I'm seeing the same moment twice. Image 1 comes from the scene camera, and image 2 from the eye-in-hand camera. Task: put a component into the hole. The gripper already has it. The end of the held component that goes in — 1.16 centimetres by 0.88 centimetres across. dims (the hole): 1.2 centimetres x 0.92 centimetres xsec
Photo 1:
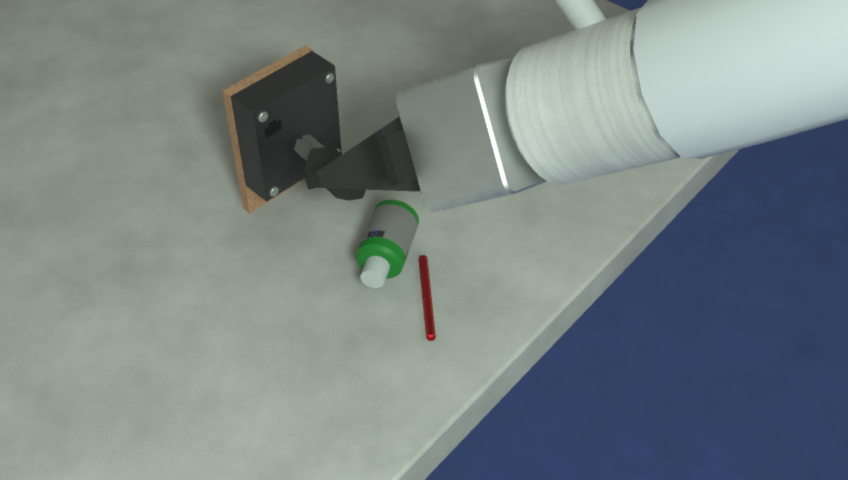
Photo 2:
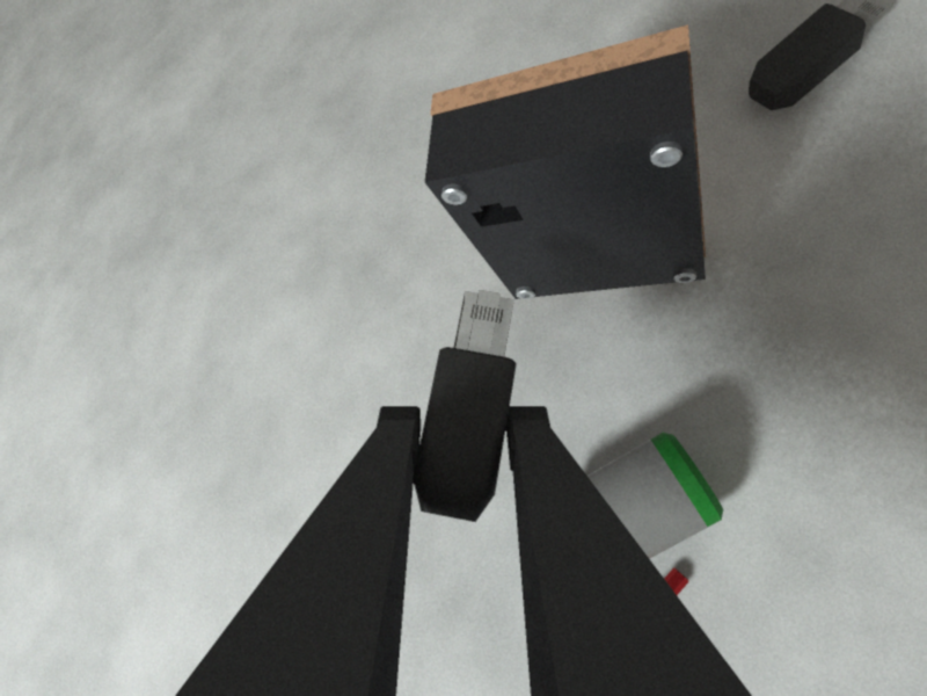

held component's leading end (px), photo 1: (303, 143)
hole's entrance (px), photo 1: (273, 129)
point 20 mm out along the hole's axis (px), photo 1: (296, 145)
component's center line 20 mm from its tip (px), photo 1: (324, 162)
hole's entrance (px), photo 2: (497, 216)
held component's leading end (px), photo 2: (489, 300)
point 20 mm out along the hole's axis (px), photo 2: (492, 286)
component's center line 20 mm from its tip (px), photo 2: (473, 381)
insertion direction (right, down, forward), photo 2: [0.08, -0.94, 0.33]
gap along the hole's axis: 25.7 mm
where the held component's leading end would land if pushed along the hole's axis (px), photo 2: (495, 206)
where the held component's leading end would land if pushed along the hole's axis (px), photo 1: (274, 122)

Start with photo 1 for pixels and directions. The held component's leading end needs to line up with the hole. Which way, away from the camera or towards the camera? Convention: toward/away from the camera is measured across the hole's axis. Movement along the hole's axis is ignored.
away

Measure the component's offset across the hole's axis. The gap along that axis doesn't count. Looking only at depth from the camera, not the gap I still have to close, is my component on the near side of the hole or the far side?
It's on the near side.

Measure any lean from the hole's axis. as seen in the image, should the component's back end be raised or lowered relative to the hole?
it should be raised.

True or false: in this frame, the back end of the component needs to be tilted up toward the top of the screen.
True

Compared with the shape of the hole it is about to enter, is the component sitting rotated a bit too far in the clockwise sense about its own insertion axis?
Yes

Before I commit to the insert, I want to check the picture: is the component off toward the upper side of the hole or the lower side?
It's off toward the upper side in the picture.

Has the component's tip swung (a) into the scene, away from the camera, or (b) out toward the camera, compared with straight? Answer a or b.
a

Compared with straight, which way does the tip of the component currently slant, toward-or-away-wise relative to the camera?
Away from the camera

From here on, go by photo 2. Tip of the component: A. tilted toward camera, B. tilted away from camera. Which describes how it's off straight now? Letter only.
A

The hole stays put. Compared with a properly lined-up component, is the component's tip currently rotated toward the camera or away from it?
The tip is rotated 2° toward the camera.
